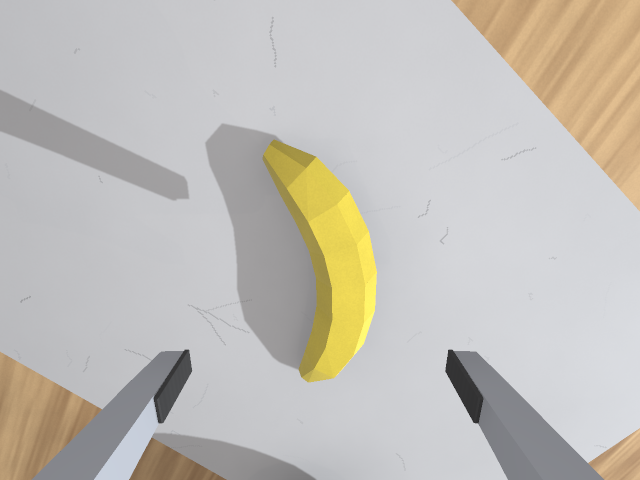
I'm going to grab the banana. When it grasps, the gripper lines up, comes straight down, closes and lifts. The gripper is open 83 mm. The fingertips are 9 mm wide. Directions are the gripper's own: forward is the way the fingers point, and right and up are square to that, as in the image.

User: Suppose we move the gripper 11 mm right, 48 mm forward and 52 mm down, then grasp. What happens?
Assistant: It slips out as the fingers close.

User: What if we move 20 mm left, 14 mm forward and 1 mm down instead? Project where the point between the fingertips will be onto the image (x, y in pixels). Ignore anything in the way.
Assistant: [263, 337]

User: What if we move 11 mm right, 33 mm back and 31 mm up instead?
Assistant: [374, 340]
